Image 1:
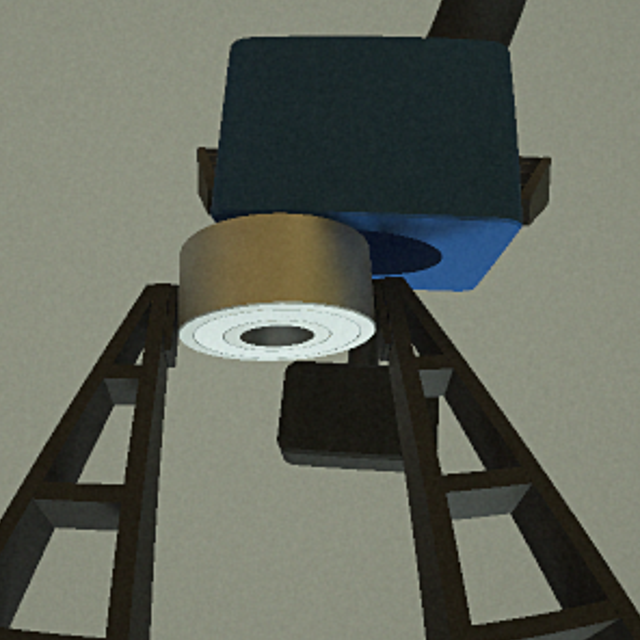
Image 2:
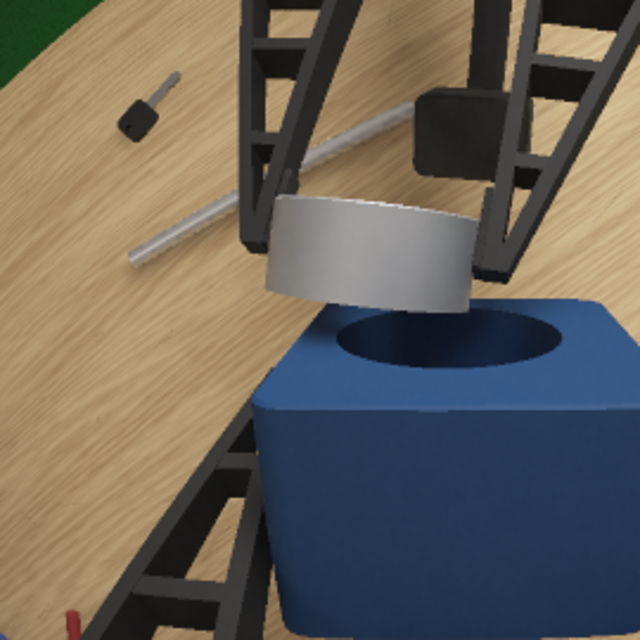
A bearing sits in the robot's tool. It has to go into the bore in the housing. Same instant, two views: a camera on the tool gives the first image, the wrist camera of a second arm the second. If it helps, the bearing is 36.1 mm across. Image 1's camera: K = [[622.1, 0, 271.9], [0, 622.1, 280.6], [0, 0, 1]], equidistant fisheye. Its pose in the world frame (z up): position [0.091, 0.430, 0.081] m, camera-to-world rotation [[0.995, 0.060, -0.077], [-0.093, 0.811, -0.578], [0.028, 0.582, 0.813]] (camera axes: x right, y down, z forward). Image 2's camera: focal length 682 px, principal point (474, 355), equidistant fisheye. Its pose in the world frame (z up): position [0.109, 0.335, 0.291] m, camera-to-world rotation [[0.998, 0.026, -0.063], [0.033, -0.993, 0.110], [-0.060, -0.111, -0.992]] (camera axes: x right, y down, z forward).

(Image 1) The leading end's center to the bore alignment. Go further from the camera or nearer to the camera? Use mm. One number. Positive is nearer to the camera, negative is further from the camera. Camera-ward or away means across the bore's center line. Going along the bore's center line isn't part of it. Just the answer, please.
-9
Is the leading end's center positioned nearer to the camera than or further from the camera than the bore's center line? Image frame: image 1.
nearer
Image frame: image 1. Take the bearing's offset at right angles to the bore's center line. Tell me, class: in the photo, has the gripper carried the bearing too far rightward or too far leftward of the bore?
It has carried it too far leftward.
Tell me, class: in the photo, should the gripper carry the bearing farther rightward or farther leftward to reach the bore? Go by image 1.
It should carry it farther rightward.
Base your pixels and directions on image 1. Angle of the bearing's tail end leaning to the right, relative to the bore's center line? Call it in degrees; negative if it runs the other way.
6
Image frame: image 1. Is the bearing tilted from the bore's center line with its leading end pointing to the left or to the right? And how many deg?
6° left
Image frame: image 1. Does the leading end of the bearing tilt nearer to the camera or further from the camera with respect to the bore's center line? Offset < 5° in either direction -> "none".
further
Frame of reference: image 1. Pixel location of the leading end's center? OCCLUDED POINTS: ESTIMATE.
(274, 257)
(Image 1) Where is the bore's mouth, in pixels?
(353, 255)
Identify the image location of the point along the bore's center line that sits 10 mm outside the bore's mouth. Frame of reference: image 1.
(351, 303)
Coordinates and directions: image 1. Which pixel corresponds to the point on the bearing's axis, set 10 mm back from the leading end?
(276, 306)
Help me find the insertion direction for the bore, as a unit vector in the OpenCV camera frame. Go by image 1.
[0.07, -0.98, 0.21]
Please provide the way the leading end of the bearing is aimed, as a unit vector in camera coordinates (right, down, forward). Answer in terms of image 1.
[-0.03, -0.93, 0.37]
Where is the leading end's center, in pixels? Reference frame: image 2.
(366, 297)
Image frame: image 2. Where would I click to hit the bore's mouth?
(449, 333)
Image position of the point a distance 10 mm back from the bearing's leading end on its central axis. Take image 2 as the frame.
(373, 241)
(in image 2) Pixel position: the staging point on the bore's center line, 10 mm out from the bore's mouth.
(449, 272)
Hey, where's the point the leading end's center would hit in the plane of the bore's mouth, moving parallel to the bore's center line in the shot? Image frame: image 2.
(367, 317)
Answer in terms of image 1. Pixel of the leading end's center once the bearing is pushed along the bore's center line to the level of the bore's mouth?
(276, 239)
